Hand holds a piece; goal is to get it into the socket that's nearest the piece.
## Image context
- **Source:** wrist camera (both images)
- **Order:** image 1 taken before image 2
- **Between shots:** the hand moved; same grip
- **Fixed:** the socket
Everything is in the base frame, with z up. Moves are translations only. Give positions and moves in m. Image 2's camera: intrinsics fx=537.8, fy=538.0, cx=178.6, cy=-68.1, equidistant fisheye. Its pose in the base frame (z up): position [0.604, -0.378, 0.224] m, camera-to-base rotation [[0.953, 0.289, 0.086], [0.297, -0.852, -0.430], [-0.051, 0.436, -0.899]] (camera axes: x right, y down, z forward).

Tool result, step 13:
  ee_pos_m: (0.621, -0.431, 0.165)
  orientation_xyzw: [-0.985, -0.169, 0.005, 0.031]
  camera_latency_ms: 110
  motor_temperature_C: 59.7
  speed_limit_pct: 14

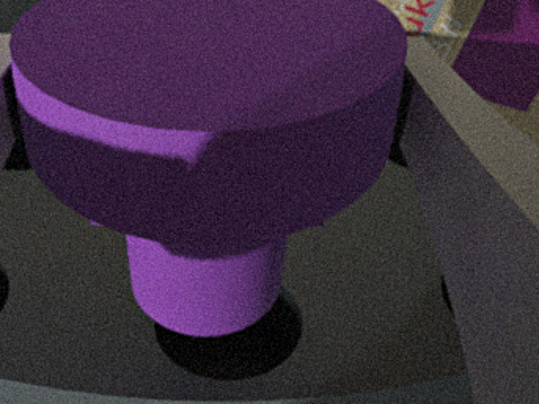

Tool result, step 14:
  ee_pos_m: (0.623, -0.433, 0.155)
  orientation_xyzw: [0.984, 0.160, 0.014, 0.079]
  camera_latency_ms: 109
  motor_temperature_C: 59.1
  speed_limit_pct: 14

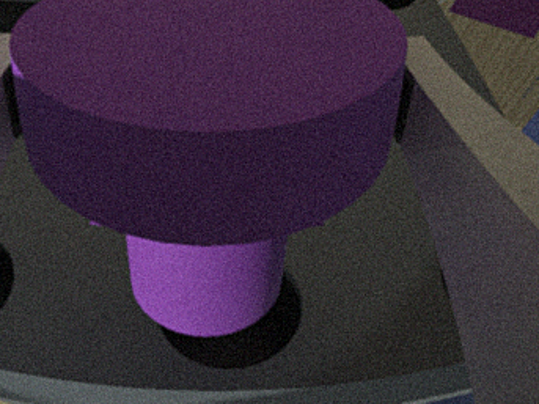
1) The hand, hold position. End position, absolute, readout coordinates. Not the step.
(0.623, -0.433, 0.155)
